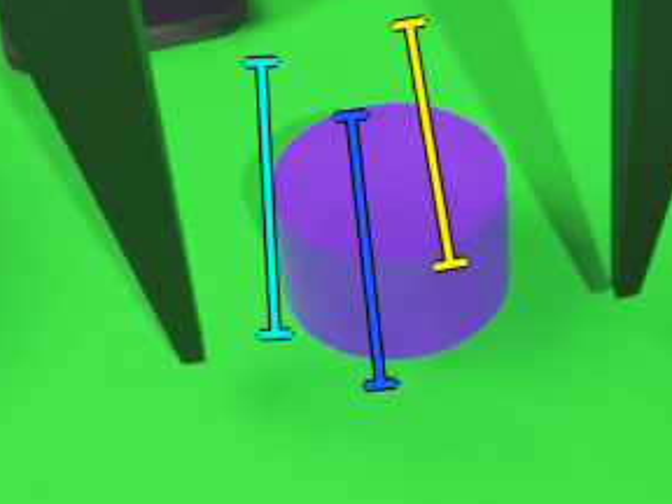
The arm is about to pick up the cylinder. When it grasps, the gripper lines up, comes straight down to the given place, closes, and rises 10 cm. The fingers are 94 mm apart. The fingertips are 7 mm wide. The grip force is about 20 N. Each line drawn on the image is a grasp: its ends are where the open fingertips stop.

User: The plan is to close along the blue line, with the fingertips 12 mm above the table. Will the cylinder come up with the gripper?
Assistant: Yes
